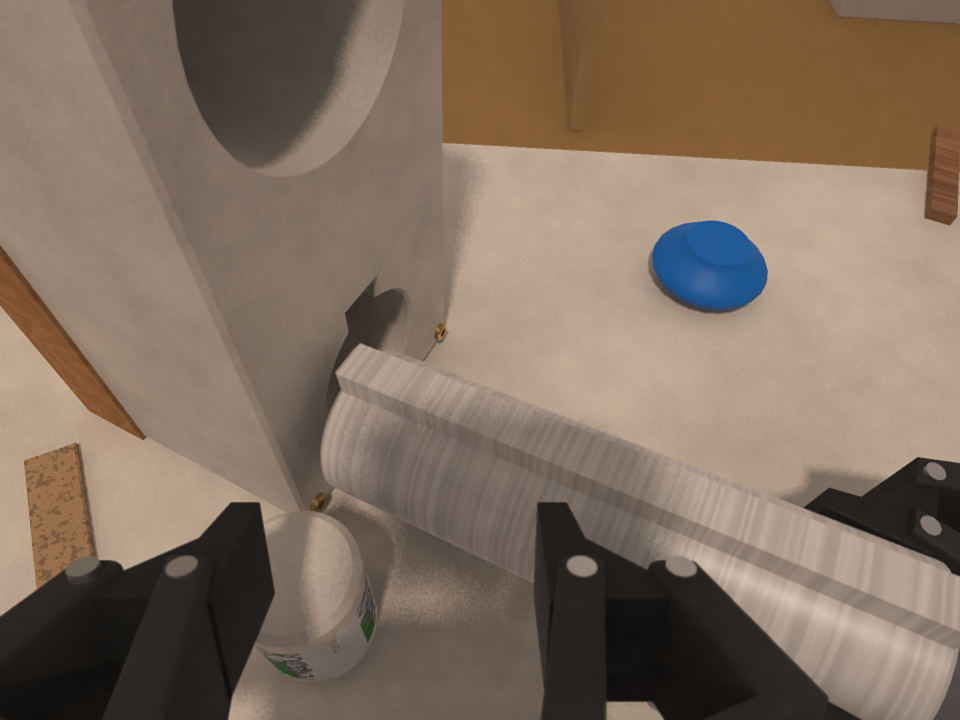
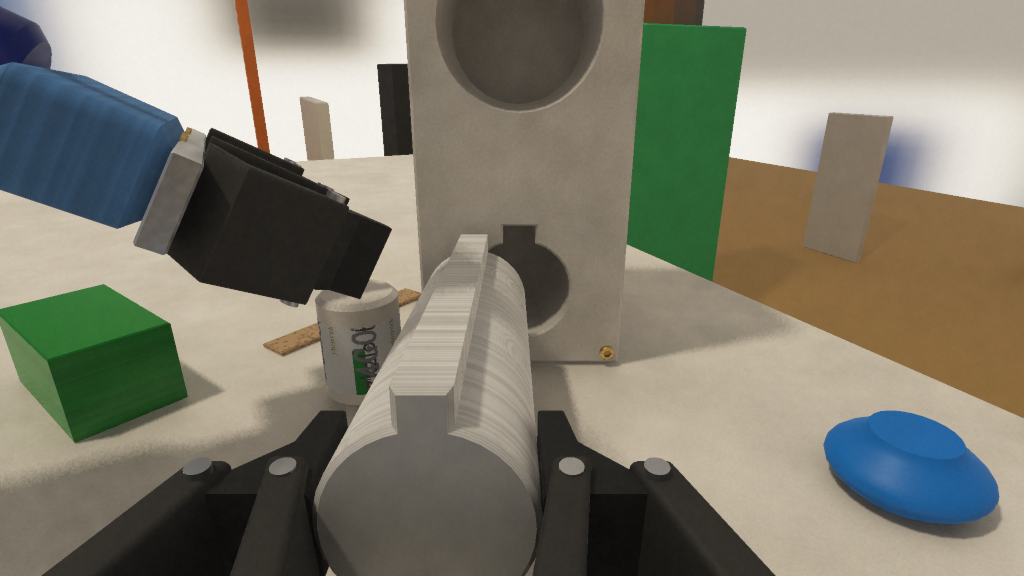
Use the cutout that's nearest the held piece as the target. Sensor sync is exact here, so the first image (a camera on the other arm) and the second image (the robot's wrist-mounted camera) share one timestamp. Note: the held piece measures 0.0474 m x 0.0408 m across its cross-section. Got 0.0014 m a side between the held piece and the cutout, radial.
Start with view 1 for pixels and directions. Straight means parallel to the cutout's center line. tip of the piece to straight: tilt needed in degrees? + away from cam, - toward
-5°

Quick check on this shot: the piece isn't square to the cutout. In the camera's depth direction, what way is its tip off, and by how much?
Away from the camera, 5°

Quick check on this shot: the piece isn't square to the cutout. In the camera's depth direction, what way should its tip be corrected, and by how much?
Toward the camera, 5°

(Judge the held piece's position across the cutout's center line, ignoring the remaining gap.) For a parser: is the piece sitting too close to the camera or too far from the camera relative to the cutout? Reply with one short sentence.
It is too close to the camera.

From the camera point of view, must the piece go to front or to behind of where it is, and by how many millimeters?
To behind, 8.2 mm

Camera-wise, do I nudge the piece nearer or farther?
farther

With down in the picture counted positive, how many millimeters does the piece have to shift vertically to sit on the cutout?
-15.9 mm

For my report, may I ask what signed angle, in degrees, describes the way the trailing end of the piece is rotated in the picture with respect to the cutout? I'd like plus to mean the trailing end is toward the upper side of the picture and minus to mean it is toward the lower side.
+2°

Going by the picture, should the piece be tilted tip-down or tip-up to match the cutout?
tip-up
